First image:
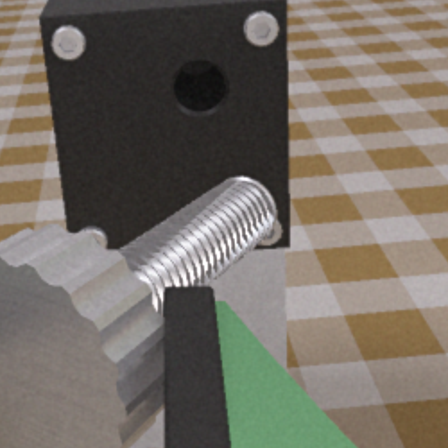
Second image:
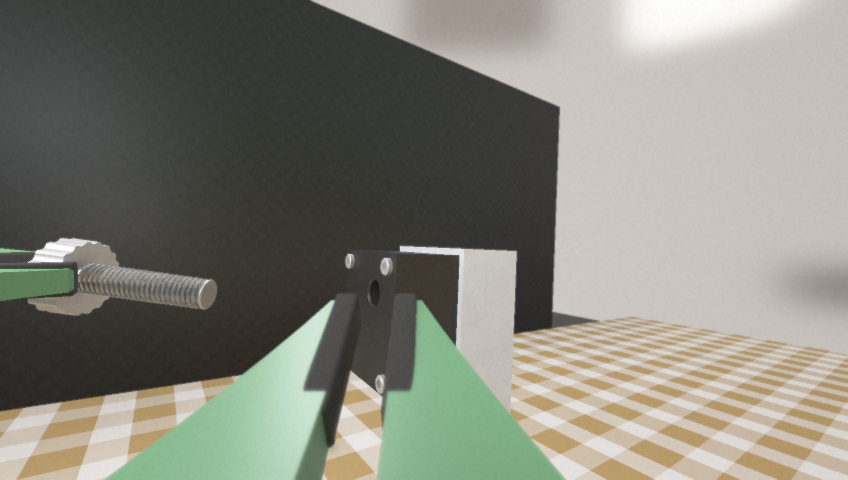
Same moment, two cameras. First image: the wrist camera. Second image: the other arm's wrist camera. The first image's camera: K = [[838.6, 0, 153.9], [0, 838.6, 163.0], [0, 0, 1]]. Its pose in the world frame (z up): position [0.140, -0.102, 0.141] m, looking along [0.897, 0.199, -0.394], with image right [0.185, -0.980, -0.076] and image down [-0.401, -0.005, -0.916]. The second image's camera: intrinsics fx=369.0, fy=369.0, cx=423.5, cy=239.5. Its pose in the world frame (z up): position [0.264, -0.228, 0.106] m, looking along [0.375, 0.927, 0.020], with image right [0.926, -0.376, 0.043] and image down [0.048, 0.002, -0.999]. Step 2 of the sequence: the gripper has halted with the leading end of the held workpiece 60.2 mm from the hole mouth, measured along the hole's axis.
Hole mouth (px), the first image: [199, 88]
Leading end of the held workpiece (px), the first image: [246, 208]
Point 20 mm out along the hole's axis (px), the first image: [204, 122]
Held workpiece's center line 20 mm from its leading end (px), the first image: [172, 262]
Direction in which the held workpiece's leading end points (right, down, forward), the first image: [0.53, -0.28, 0.80]
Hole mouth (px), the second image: [373, 293]
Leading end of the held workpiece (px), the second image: [209, 294]
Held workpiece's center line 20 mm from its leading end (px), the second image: [147, 286]
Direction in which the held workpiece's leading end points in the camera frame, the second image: [0.99, 0.14, 0.01]
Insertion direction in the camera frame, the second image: [0.84, 0.05, 0.54]
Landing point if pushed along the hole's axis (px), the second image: [377, 289]
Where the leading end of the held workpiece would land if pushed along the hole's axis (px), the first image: [217, 79]
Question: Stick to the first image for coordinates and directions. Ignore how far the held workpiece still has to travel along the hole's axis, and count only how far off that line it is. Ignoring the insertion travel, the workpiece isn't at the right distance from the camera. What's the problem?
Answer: It's too close to the camera.
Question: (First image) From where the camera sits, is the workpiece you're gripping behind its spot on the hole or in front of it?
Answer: In front
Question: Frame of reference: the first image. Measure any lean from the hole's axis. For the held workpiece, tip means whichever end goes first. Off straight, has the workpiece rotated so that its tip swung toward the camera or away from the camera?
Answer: Away from the camera
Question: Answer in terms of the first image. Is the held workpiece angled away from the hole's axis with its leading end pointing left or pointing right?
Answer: Right
